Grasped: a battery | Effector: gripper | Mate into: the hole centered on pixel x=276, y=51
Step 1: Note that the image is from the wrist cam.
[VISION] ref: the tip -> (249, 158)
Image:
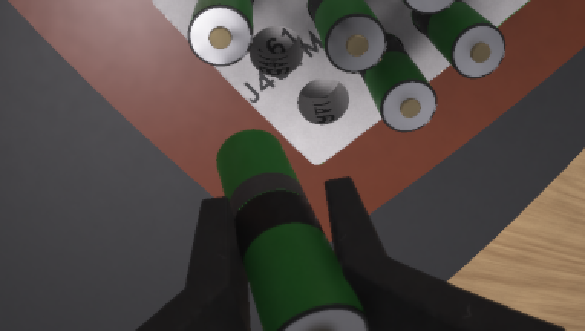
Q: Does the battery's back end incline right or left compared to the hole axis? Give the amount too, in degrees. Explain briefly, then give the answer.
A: Tip at (249, 158)
30 mm back along its center line: (284, 251)
If it were straight, that would be at (253, 255)
The difference has a component of 31.8 px right
At about 6.14 px/mm, that's 31.8 / 6.14 = 5.2 mm
Its back end leans asin(5.2 / 30) = 10° that way, so its tip points left
Answer: 10° right
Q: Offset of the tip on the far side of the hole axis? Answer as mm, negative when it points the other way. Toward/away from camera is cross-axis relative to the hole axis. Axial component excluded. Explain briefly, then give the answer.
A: Tip at (249, 158), hole at (276, 51)
Gap along the axis ≈ 46.3 mm
Pushed straight in, it lands at (248, 70)
Its miss has a component of 17.3 px farther from the camera
Scale that way ≈ 3.29 px/mm
Offset = 17.3 / 3.29 = 5.3 mm
Answer: 5.3
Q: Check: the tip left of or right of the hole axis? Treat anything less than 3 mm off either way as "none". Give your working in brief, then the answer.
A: Tip at (249, 158), hole at (276, 51)
Gap along the axis ≈ 46.3 mm
Pushed straight in, it lands at (248, 70)
Its miss has a component of 29.4 px left
Scale that way ≈ 3.54 px/mm
Offset = 29.4 / 3.54 = 8.3 mm
Answer: Left
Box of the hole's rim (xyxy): [249, 25, 303, 76]
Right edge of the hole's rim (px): (303, 49)
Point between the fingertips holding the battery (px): (283, 225)
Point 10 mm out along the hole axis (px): (278, 65)
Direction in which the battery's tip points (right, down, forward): [-0.31, -0.35, 0.88]
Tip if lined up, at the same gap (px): (288, 133)
